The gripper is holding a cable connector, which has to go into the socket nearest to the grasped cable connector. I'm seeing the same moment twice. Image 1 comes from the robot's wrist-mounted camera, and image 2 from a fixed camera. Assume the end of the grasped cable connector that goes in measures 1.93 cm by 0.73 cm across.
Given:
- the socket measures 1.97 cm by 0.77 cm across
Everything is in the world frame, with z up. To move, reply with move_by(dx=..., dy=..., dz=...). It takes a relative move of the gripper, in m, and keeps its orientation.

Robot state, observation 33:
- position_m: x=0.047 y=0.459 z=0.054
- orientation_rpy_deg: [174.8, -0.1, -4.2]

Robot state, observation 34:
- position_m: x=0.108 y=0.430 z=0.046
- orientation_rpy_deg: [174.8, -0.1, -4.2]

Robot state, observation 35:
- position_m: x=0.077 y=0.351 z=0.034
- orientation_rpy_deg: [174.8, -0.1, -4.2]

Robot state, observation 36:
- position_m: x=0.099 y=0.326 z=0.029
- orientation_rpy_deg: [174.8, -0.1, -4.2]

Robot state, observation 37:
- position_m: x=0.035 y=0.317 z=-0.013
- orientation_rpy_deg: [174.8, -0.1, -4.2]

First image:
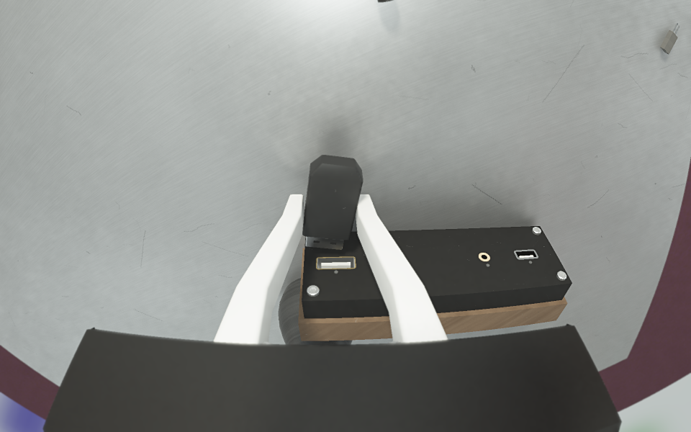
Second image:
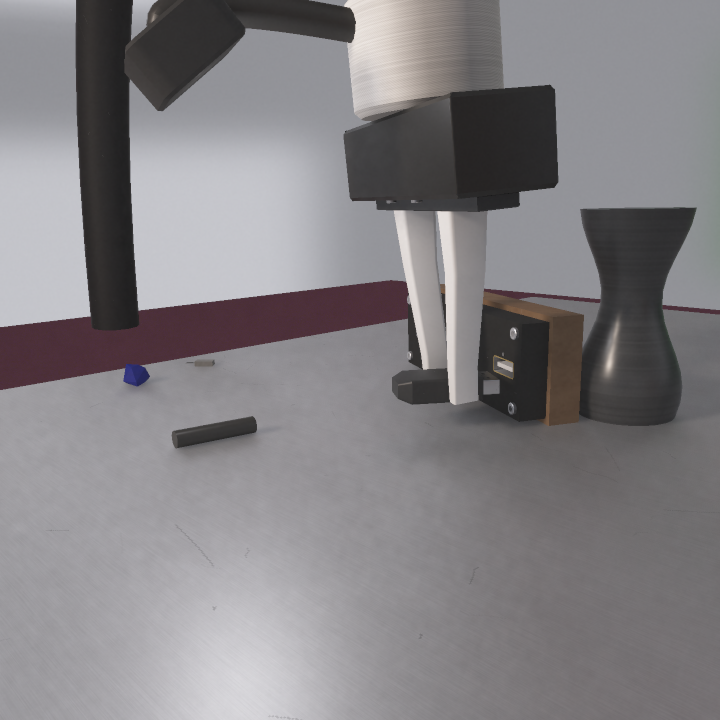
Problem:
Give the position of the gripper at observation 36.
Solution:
x=0.099 y=0.326 z=0.029
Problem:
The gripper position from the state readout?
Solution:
x=0.035 y=0.317 z=-0.013
